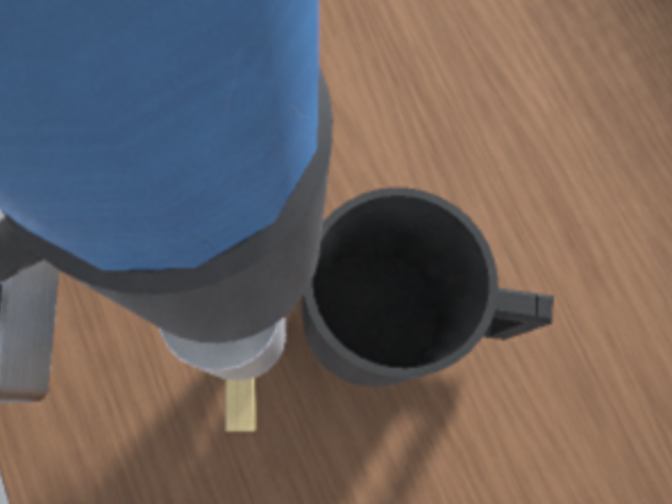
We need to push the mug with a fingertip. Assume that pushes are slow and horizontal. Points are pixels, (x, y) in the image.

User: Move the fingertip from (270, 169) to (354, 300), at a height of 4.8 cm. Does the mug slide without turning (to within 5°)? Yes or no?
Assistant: No
